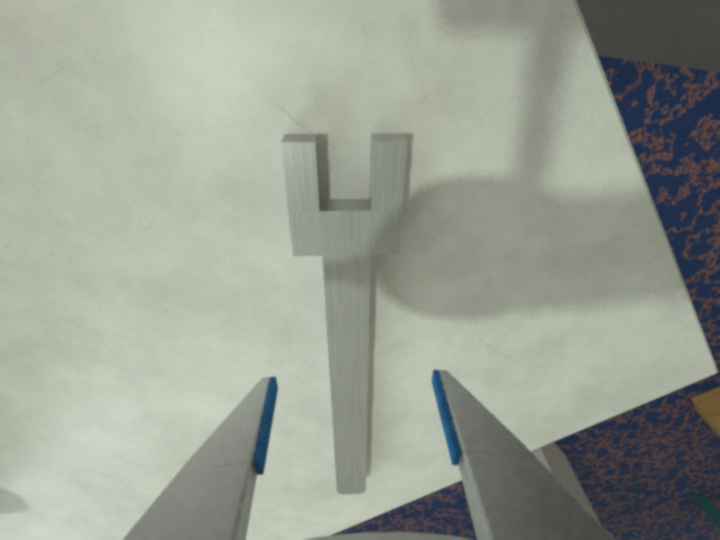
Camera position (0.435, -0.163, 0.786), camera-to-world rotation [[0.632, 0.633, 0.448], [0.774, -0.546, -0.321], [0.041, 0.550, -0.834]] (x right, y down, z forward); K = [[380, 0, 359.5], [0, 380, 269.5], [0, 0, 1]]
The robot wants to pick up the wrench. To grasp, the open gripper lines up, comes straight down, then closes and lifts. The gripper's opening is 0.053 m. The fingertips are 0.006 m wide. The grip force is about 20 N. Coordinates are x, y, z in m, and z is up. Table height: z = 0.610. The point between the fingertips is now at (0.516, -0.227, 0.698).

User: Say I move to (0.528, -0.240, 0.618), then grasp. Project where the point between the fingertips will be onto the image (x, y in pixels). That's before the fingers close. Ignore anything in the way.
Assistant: (346, 285)

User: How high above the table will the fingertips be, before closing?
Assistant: 0.008 m

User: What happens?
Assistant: It swings in the fingers, since they grip too far from its center of mass.
